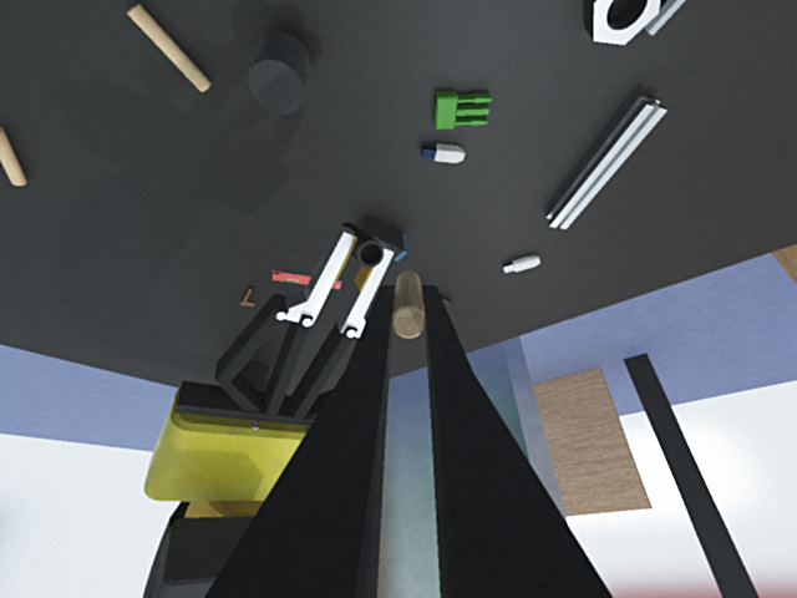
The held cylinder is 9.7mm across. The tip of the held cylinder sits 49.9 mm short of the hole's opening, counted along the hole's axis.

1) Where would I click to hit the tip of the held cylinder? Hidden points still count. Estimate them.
(408, 281)
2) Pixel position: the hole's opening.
(371, 254)
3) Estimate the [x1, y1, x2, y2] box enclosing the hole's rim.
[360, 243, 381, 264]
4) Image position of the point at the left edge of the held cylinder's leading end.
(398, 282)
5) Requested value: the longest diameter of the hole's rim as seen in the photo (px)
22 px
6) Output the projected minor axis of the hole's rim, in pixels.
20 px
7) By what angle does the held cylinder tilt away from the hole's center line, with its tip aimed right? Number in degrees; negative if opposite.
23.6
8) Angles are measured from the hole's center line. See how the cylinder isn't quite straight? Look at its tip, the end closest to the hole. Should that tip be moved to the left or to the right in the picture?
Left
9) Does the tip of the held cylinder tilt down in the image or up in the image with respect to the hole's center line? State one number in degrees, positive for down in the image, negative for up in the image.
9.7
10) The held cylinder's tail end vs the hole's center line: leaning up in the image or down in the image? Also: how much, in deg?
up, 9.7 degrees
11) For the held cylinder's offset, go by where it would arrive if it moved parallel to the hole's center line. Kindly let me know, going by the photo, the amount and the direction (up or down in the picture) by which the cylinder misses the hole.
Up, 2.5 mm
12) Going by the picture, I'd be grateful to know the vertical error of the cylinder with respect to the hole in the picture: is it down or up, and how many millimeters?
Up, 2.5 mm
